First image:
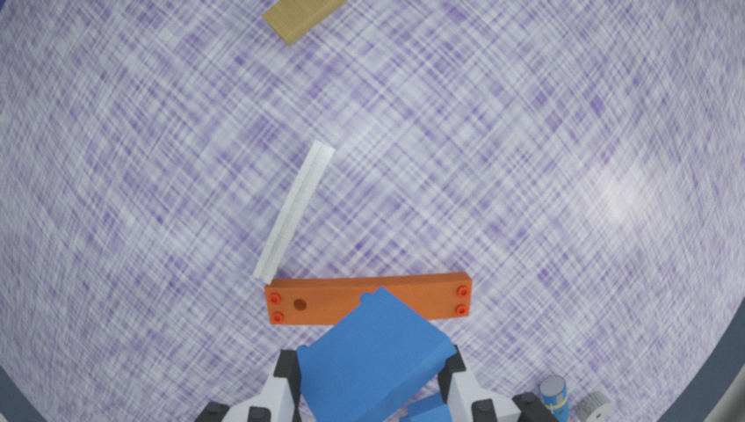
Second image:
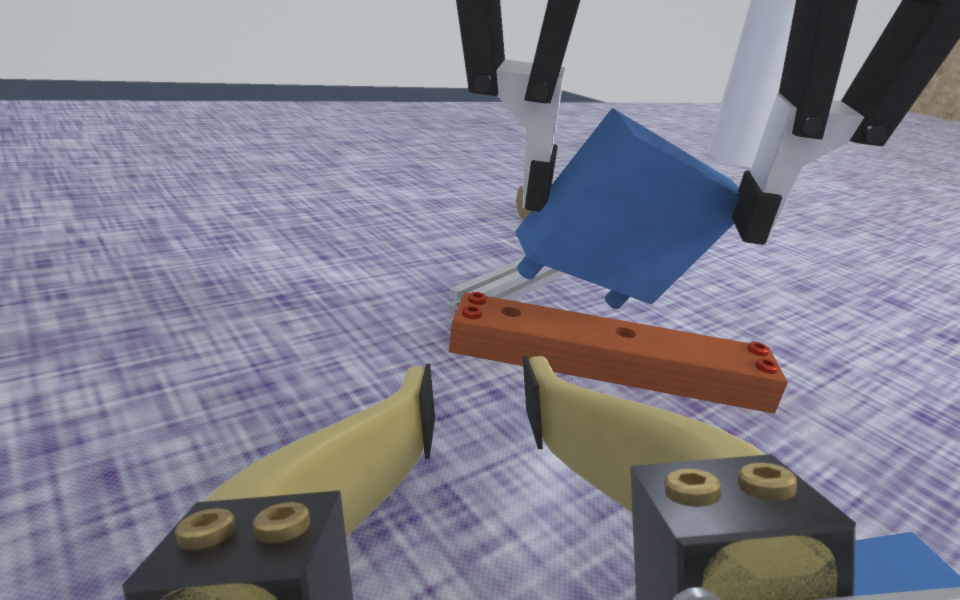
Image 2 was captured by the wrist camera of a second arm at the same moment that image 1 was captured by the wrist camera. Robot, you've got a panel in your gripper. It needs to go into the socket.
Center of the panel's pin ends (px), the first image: [333, 323]
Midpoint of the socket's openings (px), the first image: [338, 304]
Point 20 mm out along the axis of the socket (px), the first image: [335, 325]
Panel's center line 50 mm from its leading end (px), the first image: [391, 392]
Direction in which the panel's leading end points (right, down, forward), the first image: [-0.50, -0.22, 0.84]
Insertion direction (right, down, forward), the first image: [-0.05, -0.19, 0.98]
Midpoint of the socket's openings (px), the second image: [567, 322]
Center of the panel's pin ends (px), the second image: [569, 289]
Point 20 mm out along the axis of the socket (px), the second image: [579, 268]
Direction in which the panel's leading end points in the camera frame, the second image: [-0.55, 0.67, 0.50]
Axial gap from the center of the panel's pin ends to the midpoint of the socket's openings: 13.4 mm
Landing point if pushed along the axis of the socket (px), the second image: [562, 325]
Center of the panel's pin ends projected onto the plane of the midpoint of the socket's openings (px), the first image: [335, 309]
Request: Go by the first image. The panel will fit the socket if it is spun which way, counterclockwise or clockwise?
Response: clockwise
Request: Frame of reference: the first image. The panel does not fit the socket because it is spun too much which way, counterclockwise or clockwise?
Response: counterclockwise
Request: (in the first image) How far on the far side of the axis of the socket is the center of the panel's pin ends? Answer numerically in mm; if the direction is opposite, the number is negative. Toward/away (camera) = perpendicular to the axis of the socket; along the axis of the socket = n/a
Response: 3.2
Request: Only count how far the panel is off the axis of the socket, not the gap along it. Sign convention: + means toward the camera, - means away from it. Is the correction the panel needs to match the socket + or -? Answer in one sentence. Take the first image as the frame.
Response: The correction is +.
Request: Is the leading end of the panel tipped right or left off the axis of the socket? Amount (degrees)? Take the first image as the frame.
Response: Left, 28 degrees
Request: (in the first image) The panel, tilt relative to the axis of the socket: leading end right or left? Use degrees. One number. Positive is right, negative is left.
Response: -28
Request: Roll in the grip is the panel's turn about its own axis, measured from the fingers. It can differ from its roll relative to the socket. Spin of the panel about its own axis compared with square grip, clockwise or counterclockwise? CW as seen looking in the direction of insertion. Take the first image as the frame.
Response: Counterclockwise
